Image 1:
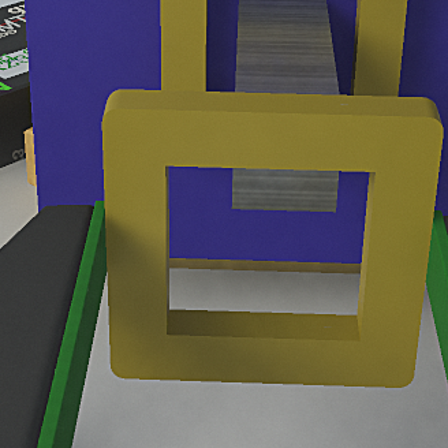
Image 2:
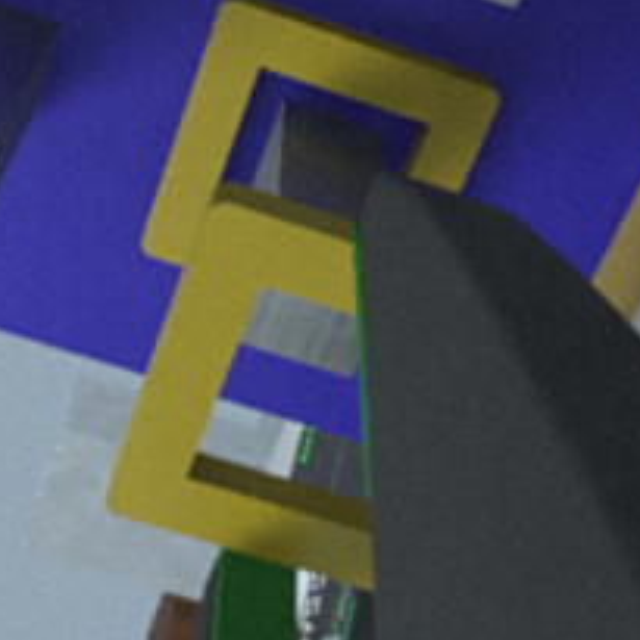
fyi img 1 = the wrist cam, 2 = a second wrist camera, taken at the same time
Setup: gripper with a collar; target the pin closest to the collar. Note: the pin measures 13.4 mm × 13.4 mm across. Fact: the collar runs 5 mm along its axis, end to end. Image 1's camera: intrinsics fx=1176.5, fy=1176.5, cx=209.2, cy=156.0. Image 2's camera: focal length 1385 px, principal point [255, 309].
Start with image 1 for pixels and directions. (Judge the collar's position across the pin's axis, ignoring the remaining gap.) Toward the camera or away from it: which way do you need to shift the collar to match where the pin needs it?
Toward

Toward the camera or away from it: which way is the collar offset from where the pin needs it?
Away

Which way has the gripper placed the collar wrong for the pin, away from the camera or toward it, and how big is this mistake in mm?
Away from the camera, 2.7 mm.

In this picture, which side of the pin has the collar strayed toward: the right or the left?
It has strayed toward the left.
